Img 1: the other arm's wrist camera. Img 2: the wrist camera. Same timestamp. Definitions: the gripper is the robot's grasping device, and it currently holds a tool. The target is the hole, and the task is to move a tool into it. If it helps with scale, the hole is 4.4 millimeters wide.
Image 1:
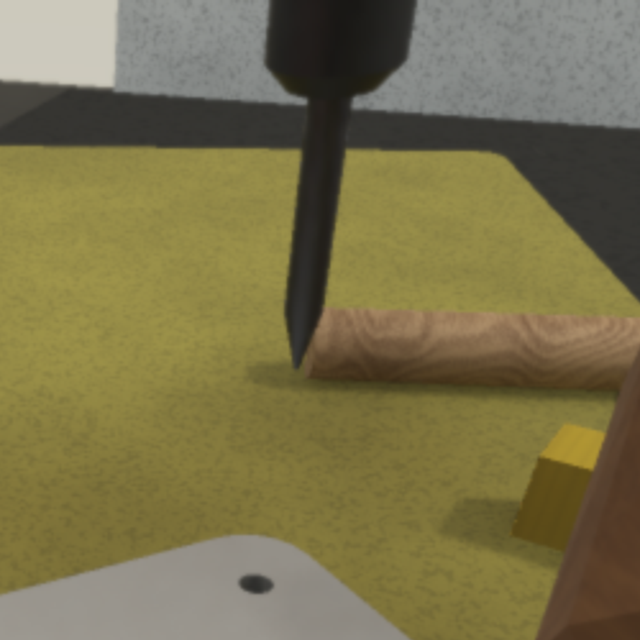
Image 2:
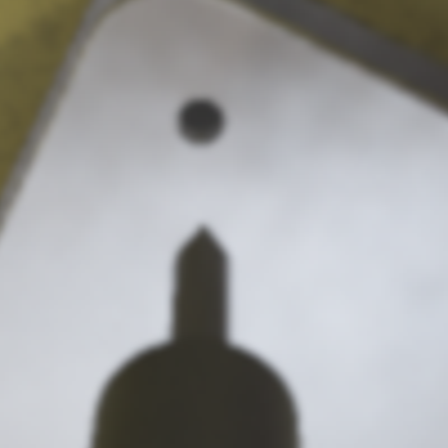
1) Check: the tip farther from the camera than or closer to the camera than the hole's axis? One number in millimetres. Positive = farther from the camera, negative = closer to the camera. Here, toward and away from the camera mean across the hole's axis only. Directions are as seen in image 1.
0.6
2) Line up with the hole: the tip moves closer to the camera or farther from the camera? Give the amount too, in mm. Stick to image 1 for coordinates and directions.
0.6 mm closer
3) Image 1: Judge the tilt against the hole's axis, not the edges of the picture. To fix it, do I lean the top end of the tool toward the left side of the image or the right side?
Right side
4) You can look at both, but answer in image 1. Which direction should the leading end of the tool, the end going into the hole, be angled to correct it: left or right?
left
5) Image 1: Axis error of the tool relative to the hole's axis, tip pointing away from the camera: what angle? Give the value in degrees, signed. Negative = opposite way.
3.1
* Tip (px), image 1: [296, 368]
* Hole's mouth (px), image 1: [255, 583]
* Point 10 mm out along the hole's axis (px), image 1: [268, 513]
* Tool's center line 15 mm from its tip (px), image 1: [315, 216]
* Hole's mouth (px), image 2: [200, 122]
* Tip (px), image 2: [203, 227]
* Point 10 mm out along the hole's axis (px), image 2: [202, 159]
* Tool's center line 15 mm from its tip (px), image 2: [200, 325]
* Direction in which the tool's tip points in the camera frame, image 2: [0.02, -0.53, 0.85]
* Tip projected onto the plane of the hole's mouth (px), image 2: [200, 115]
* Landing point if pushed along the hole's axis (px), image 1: [257, 581]
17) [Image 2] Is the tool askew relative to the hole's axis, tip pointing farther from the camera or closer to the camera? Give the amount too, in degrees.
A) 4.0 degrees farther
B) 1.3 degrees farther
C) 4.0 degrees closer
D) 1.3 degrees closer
C
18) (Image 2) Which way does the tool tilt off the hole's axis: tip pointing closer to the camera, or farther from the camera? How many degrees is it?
4.0 degrees closer
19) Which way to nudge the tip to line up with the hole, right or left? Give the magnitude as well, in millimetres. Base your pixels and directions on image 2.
0.0 mm
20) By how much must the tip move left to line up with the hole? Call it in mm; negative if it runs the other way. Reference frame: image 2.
0.0
